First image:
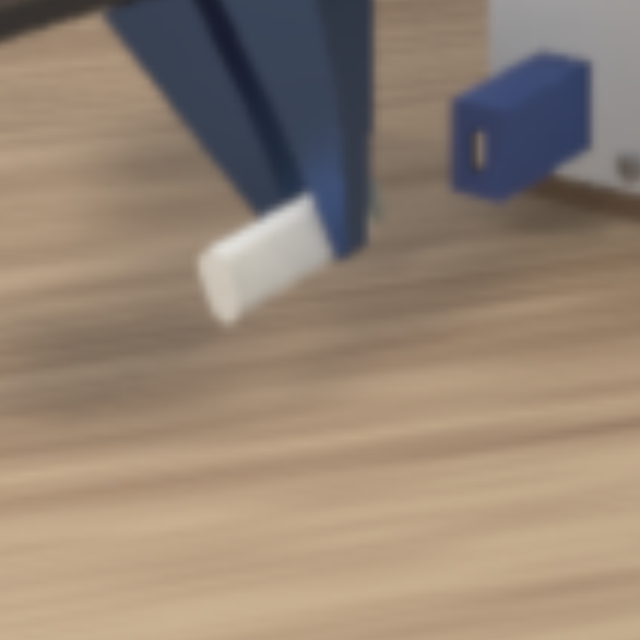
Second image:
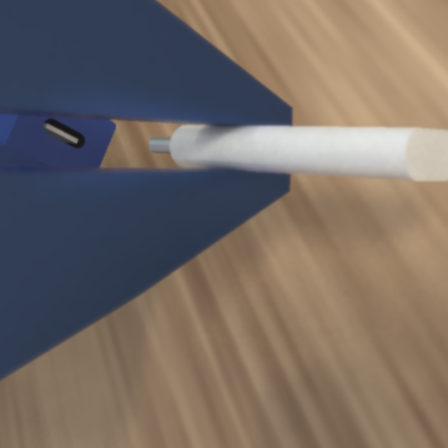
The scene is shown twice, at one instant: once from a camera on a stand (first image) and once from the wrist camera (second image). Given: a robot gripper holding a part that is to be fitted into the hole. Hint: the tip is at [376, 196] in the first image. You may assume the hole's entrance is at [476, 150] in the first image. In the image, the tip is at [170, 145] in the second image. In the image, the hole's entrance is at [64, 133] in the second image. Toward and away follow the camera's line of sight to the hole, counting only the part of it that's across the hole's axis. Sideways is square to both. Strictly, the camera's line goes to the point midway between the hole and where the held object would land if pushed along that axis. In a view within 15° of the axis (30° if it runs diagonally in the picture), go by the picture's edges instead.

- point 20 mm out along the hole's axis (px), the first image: [418, 184]
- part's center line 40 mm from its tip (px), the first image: [244, 272]
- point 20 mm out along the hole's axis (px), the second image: [134, 135]
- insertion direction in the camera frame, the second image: [-0.79, -0.01, 0.61]
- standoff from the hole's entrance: 31 mm
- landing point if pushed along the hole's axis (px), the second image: [56, 140]
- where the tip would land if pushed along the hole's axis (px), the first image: [468, 144]
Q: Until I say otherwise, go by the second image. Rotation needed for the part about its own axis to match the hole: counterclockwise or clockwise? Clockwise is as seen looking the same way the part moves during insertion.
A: clockwise
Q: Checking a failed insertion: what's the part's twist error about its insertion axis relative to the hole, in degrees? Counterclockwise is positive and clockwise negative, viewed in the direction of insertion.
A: 22.9°
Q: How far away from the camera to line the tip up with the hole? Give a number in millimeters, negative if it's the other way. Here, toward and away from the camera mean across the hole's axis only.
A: 2
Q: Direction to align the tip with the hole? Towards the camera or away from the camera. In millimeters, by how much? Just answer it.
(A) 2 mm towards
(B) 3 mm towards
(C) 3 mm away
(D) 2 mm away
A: D
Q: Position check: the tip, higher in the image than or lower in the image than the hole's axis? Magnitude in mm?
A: lower, 1 mm
